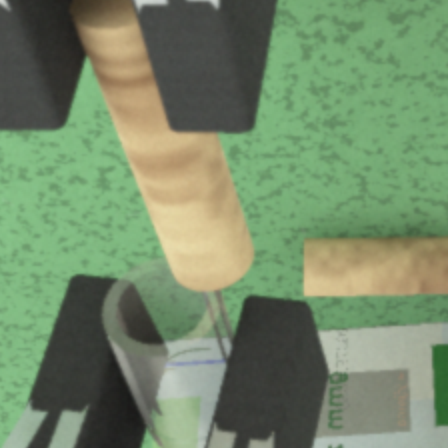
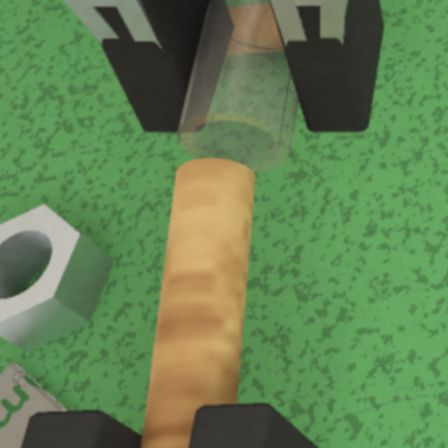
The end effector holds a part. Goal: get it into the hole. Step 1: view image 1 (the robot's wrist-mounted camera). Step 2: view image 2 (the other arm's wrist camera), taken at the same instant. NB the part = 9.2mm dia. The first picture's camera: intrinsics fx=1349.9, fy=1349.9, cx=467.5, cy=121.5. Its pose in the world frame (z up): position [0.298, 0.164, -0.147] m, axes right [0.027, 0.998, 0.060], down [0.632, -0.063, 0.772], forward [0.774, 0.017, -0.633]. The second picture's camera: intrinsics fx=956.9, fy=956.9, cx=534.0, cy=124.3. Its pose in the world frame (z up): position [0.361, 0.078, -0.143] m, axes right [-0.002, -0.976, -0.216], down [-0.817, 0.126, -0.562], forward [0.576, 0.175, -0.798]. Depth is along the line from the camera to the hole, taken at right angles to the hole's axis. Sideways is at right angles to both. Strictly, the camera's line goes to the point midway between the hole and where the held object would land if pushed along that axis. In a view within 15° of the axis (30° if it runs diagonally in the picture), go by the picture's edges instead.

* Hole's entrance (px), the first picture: (162,305)
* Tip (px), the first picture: (212,257)
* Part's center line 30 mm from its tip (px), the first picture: (143,61)
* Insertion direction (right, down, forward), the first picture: [0.03, 0.65, 0.76]
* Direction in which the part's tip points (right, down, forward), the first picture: [0.09, 0.70, 0.71]
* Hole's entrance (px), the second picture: (235,143)
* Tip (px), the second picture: (216,176)
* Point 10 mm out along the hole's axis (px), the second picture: (220,219)
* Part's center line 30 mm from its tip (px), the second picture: (190,424)
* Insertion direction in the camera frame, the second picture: [-0.01, -0.83, 0.55]
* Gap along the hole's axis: 1 mm
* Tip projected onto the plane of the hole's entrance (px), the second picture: (217,172)
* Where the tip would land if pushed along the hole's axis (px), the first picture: (213,260)
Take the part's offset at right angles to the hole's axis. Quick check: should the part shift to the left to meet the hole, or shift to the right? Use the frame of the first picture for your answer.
It should shift to the left.
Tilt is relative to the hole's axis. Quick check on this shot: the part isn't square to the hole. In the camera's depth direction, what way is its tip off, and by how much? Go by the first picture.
Toward the camera, 5°
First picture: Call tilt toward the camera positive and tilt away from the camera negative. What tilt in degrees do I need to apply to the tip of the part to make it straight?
-5°
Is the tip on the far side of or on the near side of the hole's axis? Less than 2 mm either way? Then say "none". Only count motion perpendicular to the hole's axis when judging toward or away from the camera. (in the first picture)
Far side
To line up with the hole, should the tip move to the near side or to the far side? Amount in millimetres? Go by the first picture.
Near side, 4 mm
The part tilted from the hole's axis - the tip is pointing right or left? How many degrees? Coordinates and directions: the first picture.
Right, 2°
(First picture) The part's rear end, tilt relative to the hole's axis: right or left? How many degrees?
Left, 2°
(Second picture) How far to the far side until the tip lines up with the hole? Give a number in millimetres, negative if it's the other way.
-7
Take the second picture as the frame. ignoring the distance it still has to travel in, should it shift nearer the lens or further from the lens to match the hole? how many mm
nearer the lens, 7 mm
